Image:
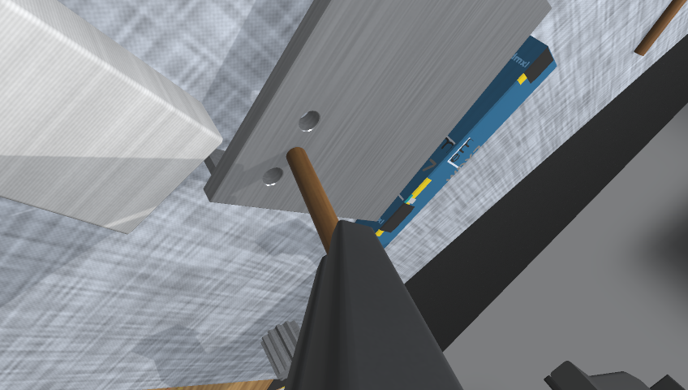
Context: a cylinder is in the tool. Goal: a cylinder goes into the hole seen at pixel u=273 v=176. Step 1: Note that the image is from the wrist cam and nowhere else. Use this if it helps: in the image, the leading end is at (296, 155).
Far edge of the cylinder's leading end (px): (300, 162)
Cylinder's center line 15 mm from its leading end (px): (311, 188)
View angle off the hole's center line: 49°
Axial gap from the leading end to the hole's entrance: 1 mm
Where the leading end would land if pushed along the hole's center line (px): (294, 153)
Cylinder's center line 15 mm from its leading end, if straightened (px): (320, 189)
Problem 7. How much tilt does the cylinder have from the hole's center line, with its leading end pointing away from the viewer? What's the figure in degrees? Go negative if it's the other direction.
9
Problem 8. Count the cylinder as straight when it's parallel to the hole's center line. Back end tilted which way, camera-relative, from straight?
Toward the camera.
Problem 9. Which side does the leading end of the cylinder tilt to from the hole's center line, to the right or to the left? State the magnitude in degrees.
8° right
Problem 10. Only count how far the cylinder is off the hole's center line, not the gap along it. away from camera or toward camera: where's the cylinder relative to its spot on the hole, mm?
toward camera, 3 mm
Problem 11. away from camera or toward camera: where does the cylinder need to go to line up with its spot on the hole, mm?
away from camera, 3 mm
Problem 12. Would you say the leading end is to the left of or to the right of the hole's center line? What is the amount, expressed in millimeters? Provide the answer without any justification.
9 mm right
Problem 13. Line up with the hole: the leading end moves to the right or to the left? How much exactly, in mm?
9 mm left
